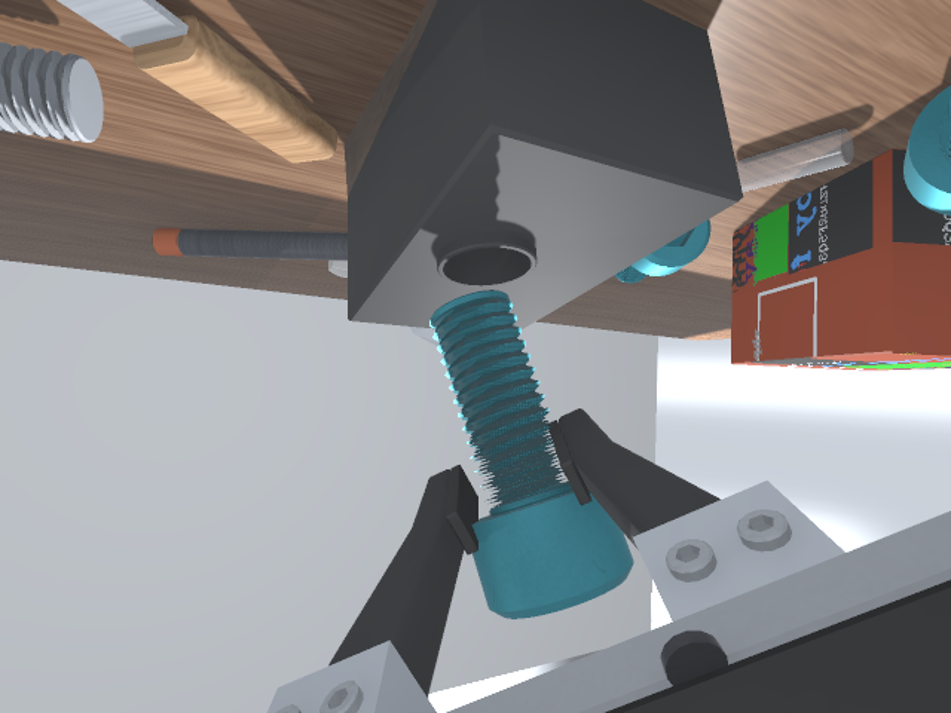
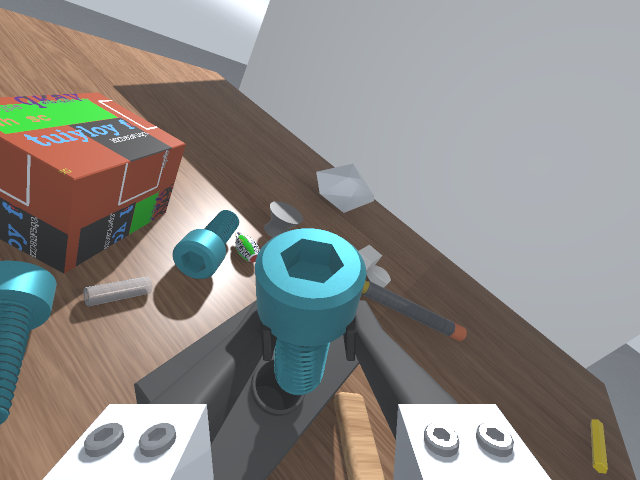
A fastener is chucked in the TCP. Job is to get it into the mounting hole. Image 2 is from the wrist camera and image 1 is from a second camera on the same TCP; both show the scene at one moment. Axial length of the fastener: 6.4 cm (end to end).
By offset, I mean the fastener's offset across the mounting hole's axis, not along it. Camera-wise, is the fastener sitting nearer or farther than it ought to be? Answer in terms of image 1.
farther
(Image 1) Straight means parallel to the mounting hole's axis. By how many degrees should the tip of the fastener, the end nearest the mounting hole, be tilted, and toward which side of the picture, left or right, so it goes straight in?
14° to the right
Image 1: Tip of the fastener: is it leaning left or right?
Left.
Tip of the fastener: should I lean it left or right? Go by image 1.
Right.
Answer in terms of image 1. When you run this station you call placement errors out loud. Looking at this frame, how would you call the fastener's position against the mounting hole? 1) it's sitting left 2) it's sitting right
1
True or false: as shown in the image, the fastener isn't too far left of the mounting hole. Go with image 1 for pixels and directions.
False
